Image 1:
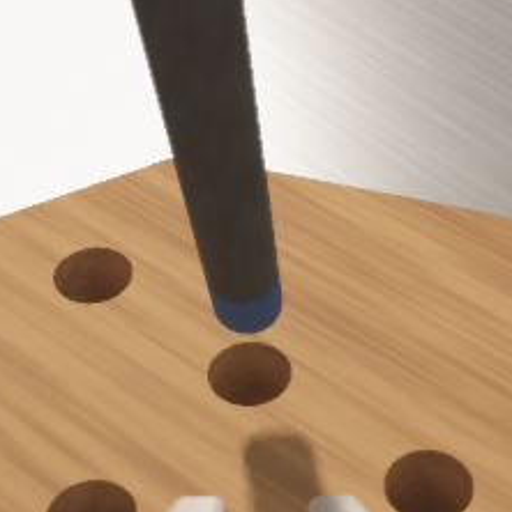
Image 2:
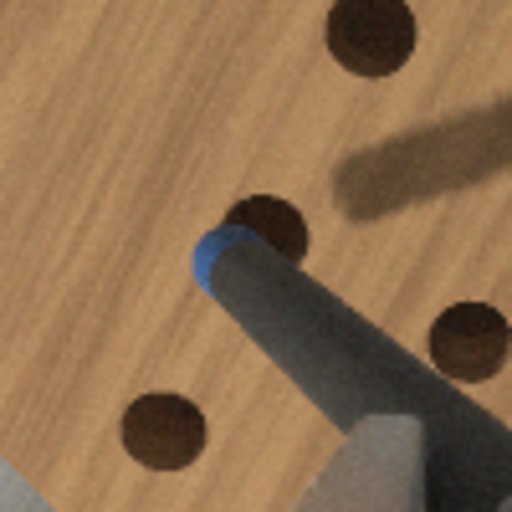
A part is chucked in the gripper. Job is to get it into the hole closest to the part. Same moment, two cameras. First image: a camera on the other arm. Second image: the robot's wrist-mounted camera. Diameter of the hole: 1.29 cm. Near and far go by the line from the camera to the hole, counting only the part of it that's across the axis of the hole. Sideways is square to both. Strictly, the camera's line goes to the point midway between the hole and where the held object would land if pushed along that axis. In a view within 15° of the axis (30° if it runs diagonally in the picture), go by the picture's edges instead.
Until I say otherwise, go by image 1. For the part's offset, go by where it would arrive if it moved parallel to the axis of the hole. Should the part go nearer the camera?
Yes
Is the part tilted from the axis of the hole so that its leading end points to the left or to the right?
Right
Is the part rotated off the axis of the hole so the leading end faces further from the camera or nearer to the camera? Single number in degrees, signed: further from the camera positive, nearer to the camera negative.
+20
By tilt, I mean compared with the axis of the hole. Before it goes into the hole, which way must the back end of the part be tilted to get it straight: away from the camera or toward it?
The back end must be tilted 20° away from the camera.
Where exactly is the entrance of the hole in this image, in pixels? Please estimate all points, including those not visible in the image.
(249, 373)
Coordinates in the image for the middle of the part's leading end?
(248, 304)
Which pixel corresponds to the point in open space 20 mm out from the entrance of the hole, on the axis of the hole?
(242, 281)
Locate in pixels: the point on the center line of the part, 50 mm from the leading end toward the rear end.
(212, 124)
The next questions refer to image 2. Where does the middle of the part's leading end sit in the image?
(228, 260)
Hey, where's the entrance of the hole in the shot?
(264, 238)
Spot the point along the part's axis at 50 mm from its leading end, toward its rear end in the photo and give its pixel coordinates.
(320, 342)
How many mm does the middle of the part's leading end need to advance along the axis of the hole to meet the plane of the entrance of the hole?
12 mm
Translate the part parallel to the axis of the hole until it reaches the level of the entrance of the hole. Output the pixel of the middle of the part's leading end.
(240, 240)
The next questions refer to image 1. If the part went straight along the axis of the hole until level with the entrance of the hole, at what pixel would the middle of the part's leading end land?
(252, 356)
